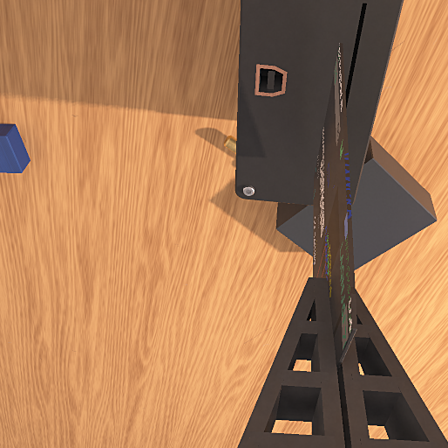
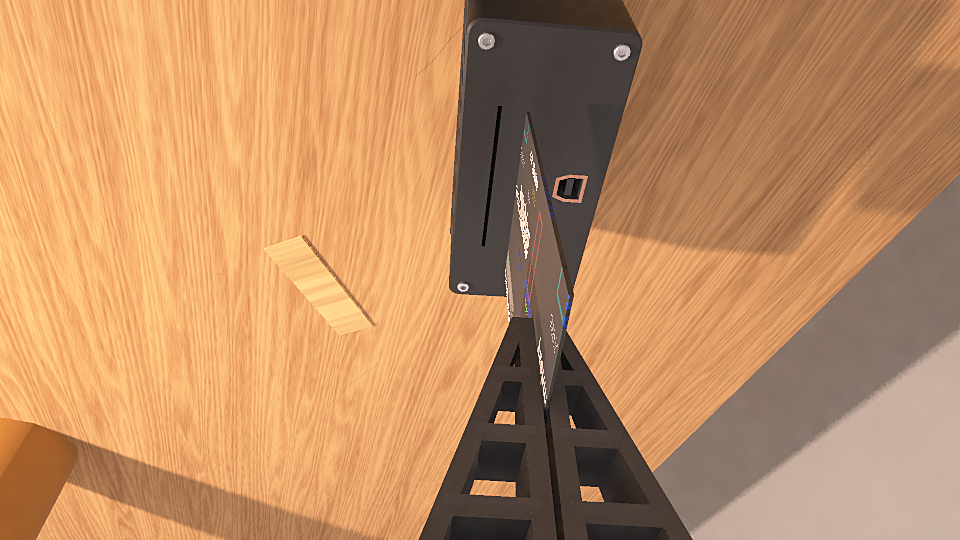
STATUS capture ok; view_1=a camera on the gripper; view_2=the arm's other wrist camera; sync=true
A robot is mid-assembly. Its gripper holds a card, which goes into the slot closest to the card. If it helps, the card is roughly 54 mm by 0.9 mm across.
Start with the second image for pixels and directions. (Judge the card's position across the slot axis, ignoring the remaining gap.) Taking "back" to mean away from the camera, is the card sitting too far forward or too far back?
too far forward
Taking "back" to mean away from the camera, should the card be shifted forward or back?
back
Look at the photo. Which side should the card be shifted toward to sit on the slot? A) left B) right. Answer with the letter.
A
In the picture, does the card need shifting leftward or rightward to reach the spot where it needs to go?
It needs shifting leftward.
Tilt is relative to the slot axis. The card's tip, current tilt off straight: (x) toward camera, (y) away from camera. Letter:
y
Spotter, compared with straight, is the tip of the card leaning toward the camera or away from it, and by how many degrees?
Away from the camera, 10°
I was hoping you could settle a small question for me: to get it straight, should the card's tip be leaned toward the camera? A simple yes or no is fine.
Yes
